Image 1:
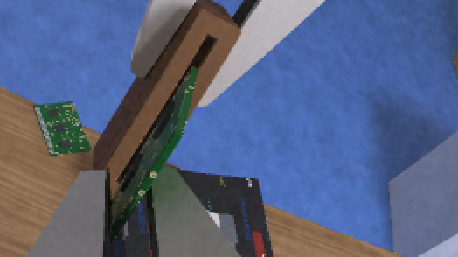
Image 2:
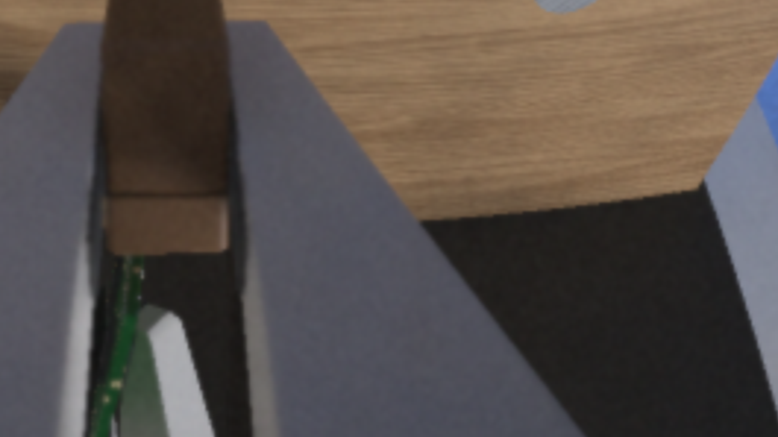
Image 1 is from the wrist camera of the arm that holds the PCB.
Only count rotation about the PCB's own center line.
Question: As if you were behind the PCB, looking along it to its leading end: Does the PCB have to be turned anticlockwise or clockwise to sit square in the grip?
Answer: Anticlockwise

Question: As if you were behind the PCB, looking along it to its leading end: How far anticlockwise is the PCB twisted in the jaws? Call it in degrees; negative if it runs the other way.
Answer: -30

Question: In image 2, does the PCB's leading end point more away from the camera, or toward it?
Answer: Toward
